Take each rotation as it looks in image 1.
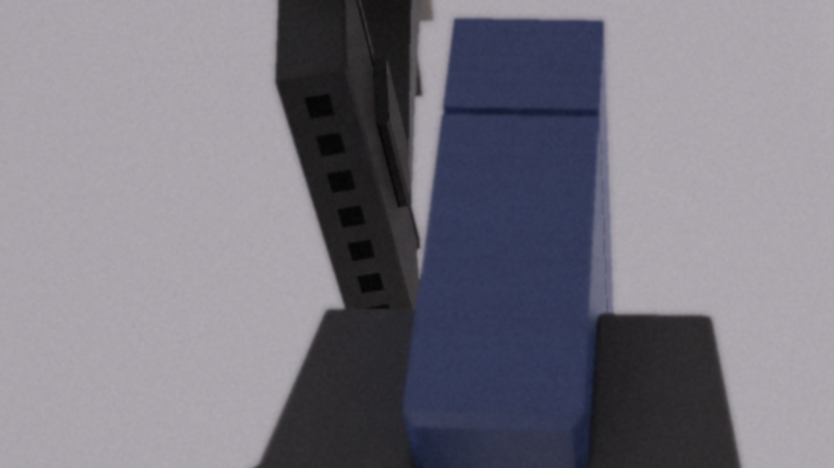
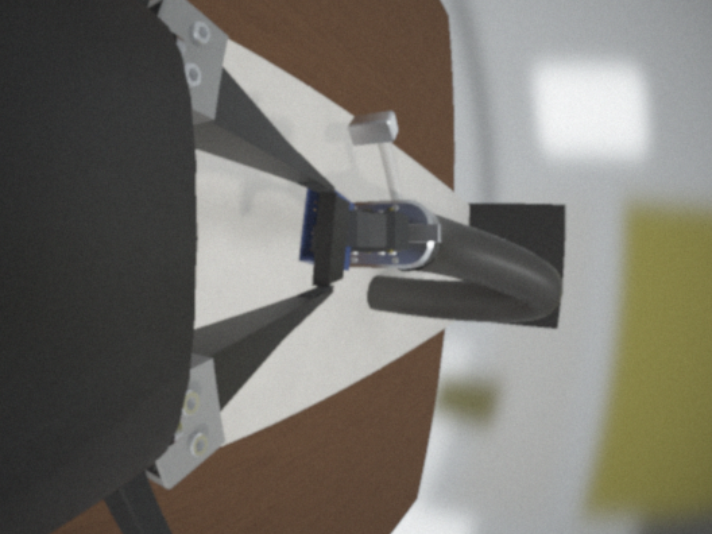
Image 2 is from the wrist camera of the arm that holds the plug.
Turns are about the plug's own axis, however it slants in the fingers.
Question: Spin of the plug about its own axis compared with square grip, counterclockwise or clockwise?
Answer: Counterclockwise
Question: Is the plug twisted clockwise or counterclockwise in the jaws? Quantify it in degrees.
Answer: Counterclockwise, 5°
